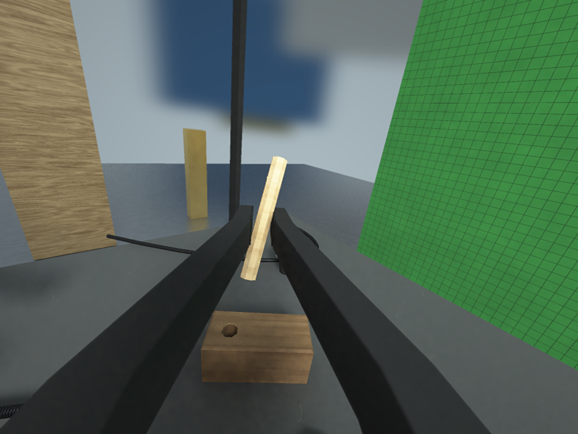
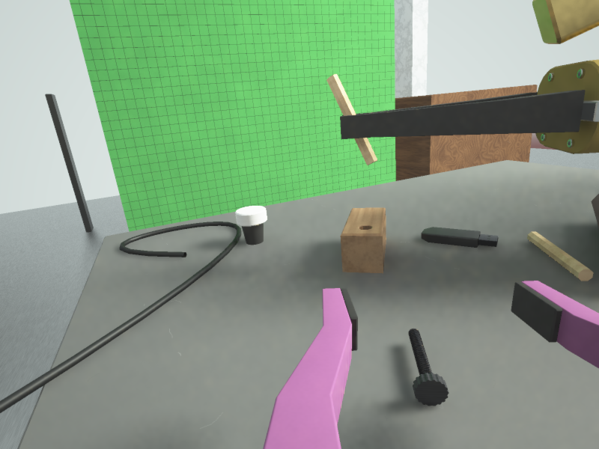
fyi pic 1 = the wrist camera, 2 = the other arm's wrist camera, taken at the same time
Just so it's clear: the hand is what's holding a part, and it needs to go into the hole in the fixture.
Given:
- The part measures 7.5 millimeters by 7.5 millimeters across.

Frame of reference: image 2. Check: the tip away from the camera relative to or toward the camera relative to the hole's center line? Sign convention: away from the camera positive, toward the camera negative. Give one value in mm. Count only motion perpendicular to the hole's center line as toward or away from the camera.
8.5
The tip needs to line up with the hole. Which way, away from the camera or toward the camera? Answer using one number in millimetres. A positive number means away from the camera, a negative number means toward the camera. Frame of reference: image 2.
-8.5
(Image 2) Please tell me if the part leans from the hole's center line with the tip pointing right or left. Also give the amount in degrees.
Right, 23°
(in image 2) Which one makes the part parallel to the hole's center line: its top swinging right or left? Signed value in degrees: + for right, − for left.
23
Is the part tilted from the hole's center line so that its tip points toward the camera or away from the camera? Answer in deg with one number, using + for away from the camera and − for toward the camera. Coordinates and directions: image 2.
-13
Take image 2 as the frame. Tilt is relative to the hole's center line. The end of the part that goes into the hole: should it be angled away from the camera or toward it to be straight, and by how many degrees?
Away from the camera, 13°
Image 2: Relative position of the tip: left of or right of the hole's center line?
Right
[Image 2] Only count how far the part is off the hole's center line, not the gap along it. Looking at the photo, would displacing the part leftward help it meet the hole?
Yes
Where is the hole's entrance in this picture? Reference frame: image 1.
(229, 330)
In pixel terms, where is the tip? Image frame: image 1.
(247, 277)
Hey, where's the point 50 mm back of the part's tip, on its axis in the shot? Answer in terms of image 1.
(273, 181)
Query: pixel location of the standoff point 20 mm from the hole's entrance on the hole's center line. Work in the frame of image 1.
(230, 303)
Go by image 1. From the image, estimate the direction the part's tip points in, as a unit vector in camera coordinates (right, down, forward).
[-0.25, 0.96, -0.07]
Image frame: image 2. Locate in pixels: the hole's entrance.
(365, 227)
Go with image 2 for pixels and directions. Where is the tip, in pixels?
(372, 162)
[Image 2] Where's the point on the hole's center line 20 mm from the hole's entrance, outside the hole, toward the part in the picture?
(364, 198)
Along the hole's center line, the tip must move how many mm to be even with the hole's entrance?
42.0 mm
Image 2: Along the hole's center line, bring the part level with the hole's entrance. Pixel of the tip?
(374, 223)
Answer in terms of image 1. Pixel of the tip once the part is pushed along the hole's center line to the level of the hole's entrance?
(244, 338)
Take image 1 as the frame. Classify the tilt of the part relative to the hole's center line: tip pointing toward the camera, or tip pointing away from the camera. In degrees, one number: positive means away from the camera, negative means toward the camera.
-23
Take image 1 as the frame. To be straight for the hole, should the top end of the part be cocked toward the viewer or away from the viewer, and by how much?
Toward the viewer, 23°
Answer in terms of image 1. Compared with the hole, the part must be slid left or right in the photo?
Left
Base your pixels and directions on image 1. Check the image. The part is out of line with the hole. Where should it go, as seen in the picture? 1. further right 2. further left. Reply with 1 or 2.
2
